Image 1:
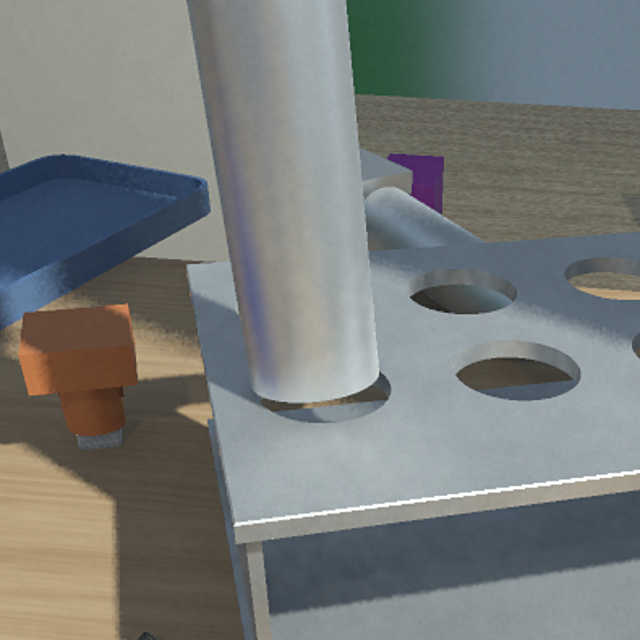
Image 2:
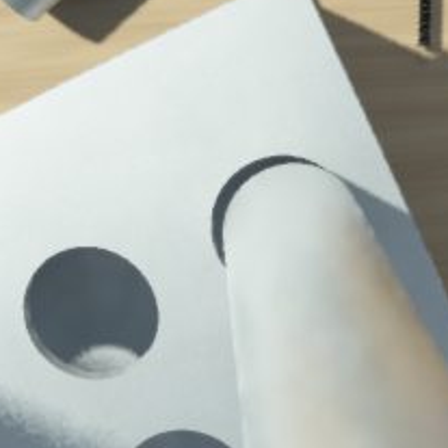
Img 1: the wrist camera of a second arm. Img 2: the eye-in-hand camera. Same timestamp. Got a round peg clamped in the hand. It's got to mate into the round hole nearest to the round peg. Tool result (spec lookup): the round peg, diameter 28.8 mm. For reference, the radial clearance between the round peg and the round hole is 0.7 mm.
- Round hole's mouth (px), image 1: x=324, y=388
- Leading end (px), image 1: x=315, y=377
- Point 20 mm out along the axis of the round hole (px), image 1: x=320, y=304
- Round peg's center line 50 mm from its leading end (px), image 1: x=284, y=134
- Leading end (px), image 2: x=293, y=231
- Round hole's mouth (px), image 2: x=282, y=226
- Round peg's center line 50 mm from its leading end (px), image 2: x=324, y=329
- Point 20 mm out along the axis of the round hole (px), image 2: x=280, y=249
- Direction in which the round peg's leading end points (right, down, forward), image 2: [-0.11, -0.26, 0.96]
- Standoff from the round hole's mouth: 2.3 mm
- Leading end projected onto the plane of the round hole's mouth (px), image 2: x=293, y=229
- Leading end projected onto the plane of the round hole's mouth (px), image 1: x=315, y=386
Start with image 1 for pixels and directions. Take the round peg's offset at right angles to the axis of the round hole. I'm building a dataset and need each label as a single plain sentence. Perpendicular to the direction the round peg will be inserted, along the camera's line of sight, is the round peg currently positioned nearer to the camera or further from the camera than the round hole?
It is positioned further from the camera.
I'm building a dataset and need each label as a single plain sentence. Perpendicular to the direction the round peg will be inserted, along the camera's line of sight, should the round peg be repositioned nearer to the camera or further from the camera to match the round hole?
It should be repositioned nearer to the camera.
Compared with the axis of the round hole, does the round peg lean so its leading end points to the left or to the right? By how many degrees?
Right, 4°
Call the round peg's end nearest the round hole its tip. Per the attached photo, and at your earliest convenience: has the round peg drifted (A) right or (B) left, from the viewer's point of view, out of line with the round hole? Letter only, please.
B
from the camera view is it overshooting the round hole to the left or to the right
to the left
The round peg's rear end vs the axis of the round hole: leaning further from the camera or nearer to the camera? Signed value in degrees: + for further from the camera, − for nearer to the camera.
7
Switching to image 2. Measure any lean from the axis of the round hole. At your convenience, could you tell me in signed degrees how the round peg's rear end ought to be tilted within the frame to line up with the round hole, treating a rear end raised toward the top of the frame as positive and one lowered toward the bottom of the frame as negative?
+6°
